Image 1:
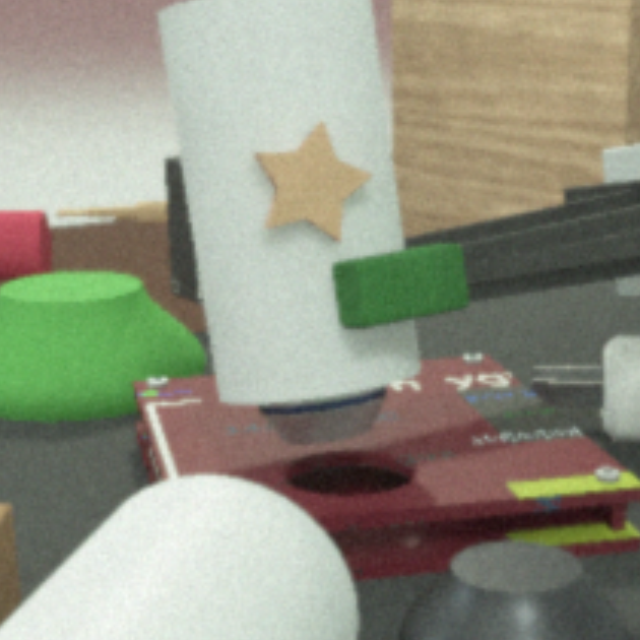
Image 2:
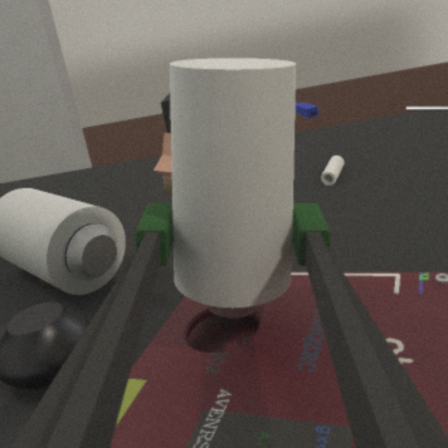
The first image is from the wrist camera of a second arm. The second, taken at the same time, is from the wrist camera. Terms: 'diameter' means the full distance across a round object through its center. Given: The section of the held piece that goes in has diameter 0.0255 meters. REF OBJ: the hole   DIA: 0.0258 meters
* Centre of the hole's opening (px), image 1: [349, 472]
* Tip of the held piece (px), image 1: [328, 434]
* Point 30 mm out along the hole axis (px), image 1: [346, 325]
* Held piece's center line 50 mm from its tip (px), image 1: [290, 183]
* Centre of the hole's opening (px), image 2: [222, 326]
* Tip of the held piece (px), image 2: [232, 303]
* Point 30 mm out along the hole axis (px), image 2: [204, 248]
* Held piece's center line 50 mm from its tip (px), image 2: [232, 165]
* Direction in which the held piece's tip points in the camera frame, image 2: [0.00, 0.98, 0.17]
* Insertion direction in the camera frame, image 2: [0.19, 0.96, 0.20]
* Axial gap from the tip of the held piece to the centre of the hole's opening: 6.8 mm
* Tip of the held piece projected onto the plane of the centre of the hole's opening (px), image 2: [236, 320]
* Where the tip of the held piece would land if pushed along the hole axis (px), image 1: [328, 466]

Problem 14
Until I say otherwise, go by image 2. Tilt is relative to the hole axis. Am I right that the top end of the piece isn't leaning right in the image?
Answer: No

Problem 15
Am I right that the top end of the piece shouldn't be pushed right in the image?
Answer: Yes

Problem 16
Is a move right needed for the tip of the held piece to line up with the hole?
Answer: No

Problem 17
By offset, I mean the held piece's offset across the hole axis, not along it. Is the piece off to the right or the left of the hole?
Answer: It's off to the right.

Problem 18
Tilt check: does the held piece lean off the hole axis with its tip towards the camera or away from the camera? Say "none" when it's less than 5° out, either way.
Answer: none

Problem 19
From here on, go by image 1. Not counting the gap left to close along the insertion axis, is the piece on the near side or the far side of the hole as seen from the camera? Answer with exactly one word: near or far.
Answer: far

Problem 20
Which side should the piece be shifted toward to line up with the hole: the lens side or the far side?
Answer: the lens side
